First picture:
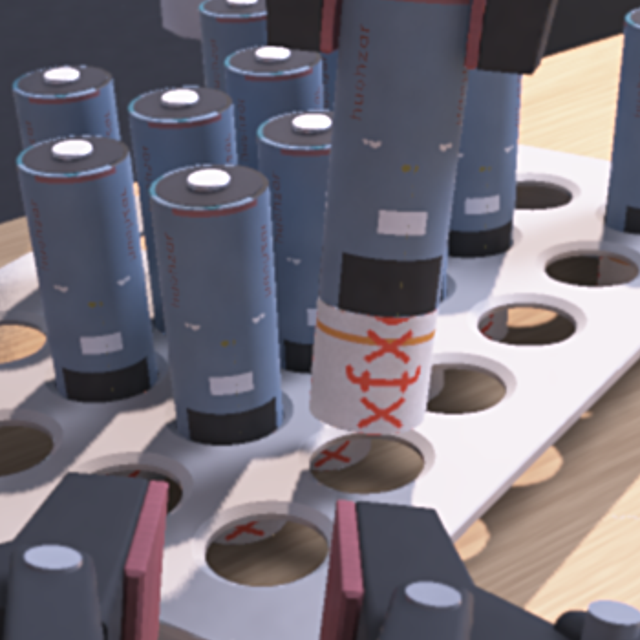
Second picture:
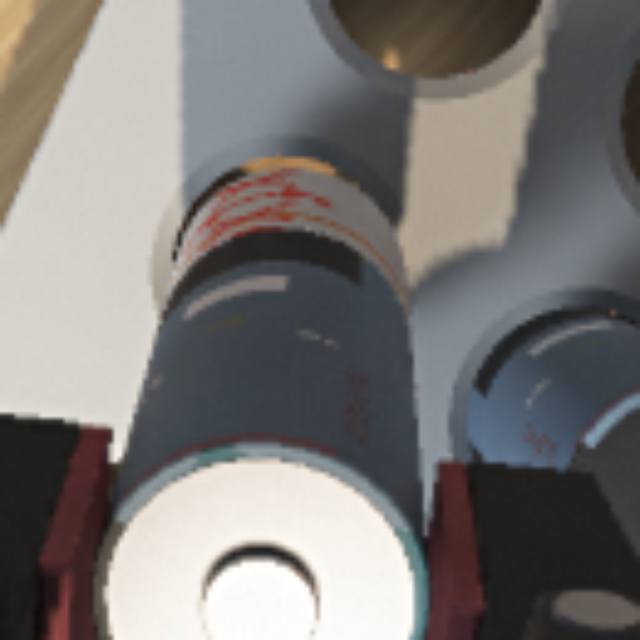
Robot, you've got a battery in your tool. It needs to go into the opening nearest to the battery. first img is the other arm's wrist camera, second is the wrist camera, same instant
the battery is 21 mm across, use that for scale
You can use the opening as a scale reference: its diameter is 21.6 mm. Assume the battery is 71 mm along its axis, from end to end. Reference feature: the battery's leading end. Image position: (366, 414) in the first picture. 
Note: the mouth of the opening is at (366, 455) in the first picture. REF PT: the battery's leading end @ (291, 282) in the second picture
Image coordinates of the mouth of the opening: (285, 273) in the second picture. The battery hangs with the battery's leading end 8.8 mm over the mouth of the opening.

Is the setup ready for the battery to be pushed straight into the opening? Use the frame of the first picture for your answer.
Not yet. Tilt the battery's back end 7° left and 10° toward the camera, pivoting on its tip. Then push it straight in.
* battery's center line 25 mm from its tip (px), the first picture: (381, 276)
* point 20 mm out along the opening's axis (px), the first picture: (365, 358)
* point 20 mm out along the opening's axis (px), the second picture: (300, 295)
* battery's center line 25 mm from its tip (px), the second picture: (282, 370)
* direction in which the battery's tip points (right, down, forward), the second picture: [0.00, -0.45, 0.89]
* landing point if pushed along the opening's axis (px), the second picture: (284, 273)
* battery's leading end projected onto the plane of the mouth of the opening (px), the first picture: (367, 456)
